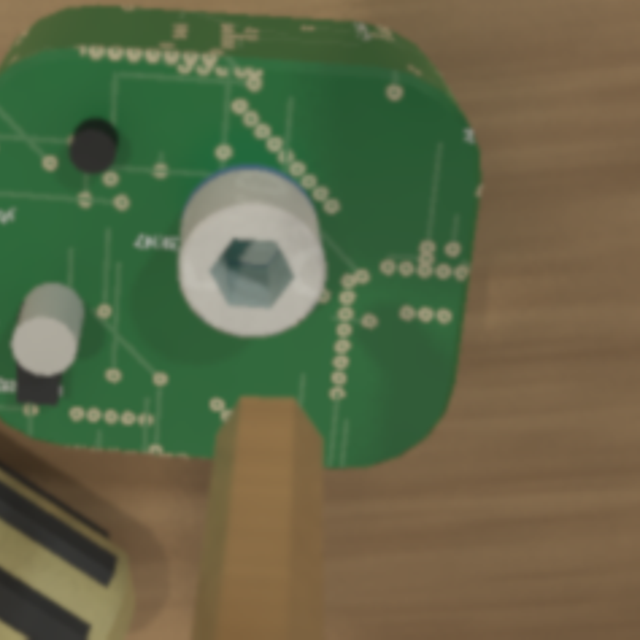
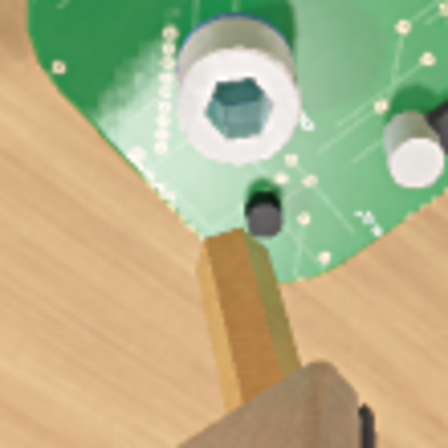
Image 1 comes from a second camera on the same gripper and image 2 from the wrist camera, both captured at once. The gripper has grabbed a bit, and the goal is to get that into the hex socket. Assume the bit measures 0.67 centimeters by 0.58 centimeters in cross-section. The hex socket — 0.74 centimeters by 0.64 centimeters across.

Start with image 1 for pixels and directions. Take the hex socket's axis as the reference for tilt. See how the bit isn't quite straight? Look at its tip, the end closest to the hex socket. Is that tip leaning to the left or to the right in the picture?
Right
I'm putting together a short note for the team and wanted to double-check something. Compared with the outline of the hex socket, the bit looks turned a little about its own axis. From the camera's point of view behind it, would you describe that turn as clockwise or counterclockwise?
Counterclockwise
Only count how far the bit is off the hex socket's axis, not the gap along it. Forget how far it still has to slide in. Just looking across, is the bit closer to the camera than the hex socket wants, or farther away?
closer
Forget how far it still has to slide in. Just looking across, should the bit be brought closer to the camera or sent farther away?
farther away
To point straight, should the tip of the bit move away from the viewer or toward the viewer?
away
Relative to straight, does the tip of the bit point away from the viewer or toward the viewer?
toward
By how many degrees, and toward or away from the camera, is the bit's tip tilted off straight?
3 degrees, toward the camera.
